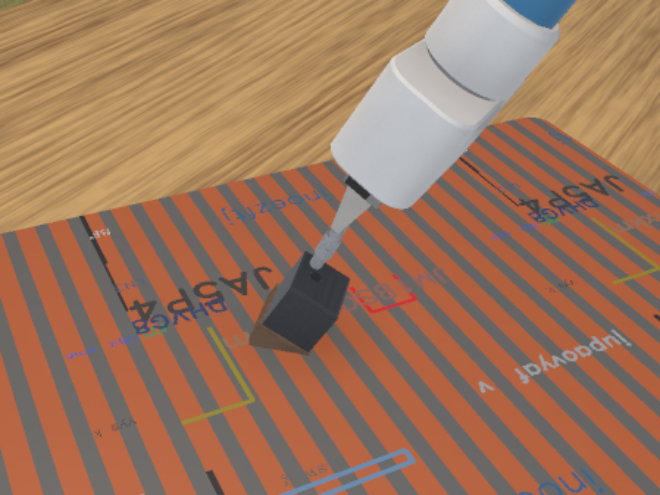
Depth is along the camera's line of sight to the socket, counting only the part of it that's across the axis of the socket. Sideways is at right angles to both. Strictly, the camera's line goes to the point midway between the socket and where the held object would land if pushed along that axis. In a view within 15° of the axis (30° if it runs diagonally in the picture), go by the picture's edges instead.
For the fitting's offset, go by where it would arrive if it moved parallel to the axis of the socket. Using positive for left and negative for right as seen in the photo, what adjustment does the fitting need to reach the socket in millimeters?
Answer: -4.7 mm
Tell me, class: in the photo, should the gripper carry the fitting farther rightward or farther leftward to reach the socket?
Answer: It should carry it farther rightward.
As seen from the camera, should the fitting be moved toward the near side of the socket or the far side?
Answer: near
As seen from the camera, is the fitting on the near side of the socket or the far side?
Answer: far
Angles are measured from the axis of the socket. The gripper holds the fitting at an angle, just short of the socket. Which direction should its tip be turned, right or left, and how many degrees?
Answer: Left, 4 degrees
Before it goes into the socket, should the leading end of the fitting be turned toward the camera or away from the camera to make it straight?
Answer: away
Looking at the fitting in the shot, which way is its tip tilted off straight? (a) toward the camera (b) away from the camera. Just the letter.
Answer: a
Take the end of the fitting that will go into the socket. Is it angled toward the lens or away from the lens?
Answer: Toward the lens
